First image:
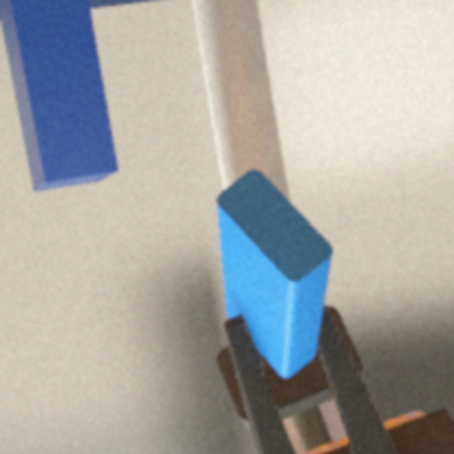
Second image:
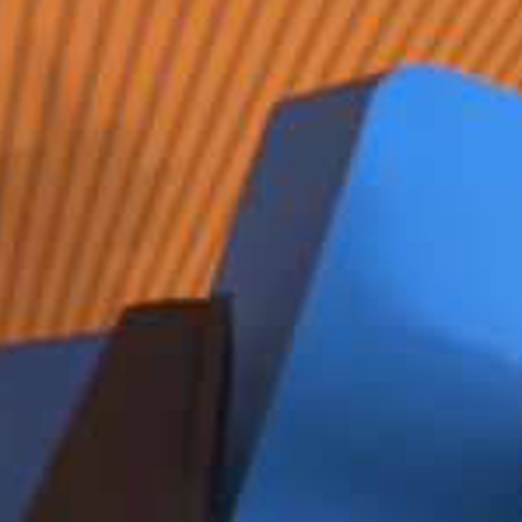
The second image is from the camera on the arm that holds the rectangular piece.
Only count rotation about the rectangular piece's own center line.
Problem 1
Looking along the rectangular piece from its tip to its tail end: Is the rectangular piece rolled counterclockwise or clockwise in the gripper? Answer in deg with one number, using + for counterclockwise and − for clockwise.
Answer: 20
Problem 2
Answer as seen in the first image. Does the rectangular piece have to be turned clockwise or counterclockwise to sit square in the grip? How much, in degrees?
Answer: Clockwise, 20 deg
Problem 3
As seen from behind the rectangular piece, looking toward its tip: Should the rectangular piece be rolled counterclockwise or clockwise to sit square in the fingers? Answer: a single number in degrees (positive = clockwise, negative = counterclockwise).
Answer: -20
